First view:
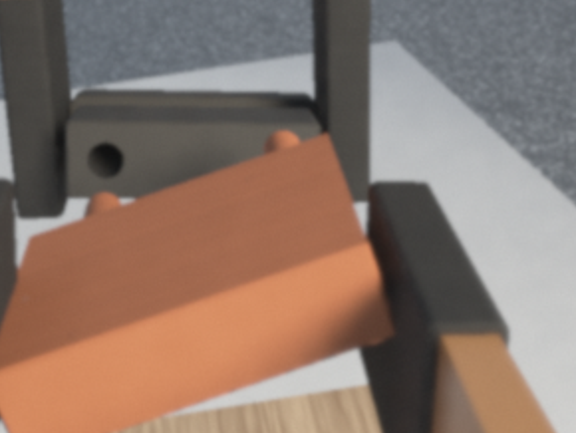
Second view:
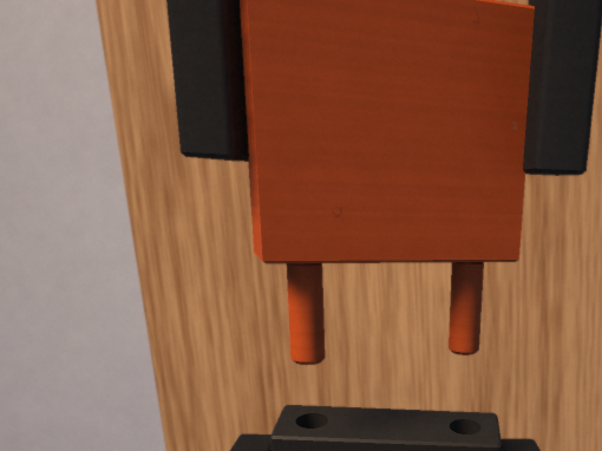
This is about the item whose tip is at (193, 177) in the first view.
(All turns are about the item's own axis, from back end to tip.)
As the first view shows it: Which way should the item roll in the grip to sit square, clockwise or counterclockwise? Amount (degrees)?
Clockwise, 21°
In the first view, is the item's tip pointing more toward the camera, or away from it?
Away
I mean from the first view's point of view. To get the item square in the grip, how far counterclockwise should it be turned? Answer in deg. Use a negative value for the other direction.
-21
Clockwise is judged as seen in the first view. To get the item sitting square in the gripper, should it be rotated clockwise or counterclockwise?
Clockwise
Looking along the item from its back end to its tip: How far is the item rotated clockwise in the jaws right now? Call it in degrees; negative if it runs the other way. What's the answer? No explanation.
-21
